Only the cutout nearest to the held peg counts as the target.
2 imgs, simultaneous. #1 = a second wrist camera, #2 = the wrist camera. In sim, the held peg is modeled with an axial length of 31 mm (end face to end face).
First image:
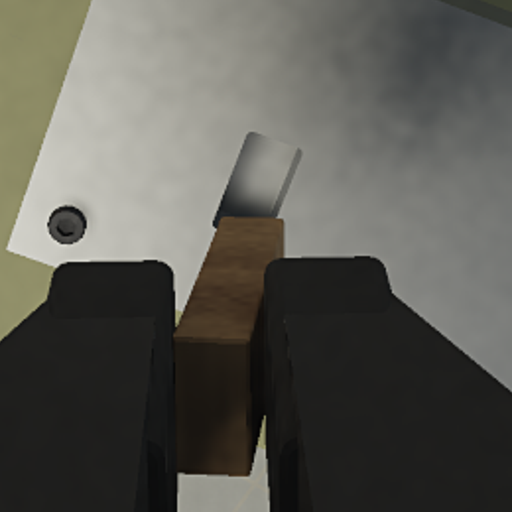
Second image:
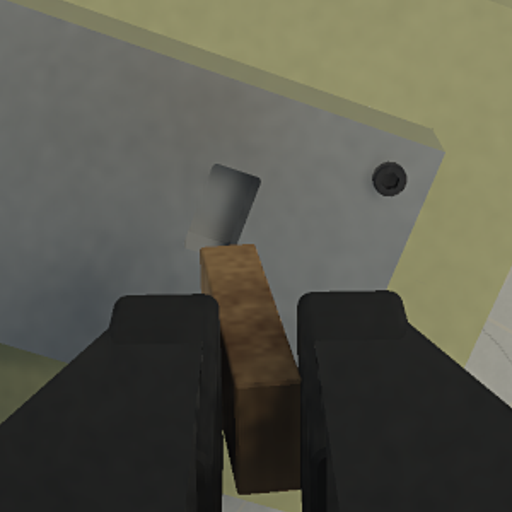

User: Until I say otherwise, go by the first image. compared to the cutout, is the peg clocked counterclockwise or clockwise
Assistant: counterclockwise

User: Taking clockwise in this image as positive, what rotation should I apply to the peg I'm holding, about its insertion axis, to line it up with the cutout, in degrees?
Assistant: +21°

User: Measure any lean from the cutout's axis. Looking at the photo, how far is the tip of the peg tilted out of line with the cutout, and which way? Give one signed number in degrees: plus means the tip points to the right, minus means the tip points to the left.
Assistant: 5°

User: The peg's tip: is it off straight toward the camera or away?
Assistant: Away, by 2°.
